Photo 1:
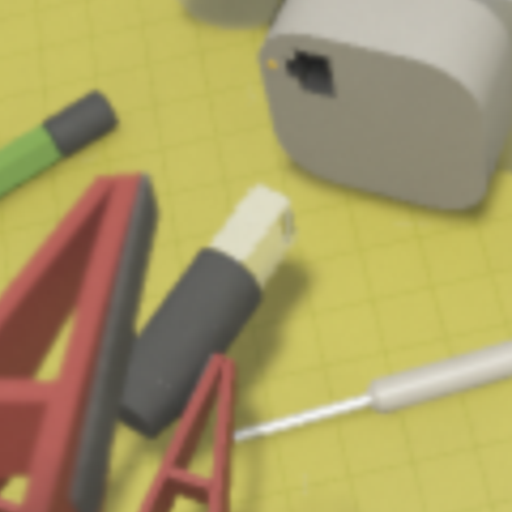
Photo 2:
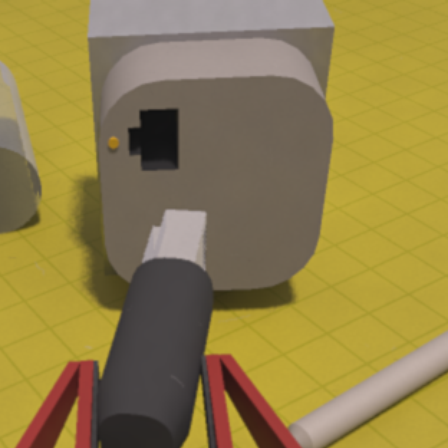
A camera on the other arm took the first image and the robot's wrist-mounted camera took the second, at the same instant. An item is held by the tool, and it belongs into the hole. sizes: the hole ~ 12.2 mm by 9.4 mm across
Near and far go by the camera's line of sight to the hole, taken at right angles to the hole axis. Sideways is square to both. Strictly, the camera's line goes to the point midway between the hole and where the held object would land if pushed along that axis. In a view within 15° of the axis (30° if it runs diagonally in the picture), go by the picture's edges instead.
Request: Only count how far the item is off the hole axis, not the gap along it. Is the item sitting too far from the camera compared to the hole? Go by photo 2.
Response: Yes
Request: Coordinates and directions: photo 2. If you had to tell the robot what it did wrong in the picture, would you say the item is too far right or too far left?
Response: I'd say it's too far right.
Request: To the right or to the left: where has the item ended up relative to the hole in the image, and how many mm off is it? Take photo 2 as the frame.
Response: To the right, 3.2 mm
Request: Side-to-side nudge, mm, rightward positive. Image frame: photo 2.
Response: -3.2 mm
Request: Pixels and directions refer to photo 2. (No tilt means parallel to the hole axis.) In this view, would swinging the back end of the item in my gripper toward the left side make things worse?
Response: Yes
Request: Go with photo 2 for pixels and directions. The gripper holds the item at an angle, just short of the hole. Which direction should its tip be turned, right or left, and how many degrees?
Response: Left, 11.0 degrees
